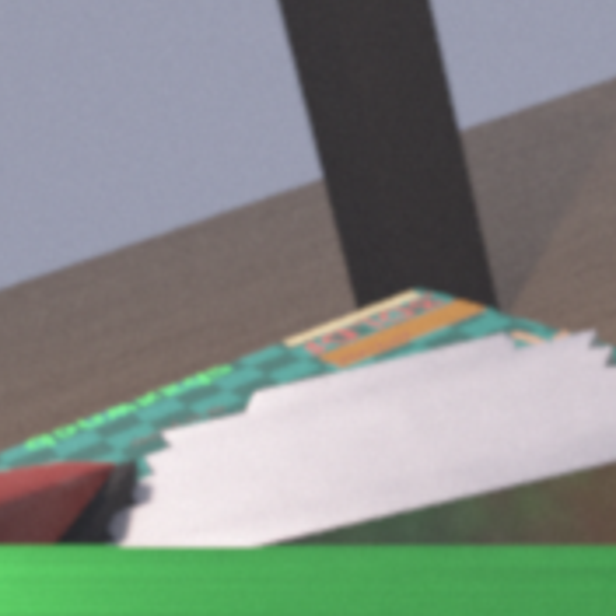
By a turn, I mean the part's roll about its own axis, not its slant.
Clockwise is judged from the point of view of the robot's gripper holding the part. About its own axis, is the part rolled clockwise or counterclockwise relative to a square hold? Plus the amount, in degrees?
13.5° counterclockwise
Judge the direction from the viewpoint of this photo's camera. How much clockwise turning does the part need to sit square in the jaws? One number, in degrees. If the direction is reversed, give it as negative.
13.5
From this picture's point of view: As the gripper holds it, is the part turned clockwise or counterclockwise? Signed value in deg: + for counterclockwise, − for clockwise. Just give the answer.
13.5
